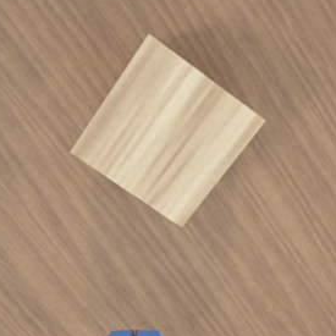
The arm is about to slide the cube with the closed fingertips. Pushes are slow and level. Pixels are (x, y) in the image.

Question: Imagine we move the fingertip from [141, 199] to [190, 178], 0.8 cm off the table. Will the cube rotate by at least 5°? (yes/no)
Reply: yes

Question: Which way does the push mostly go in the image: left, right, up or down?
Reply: right
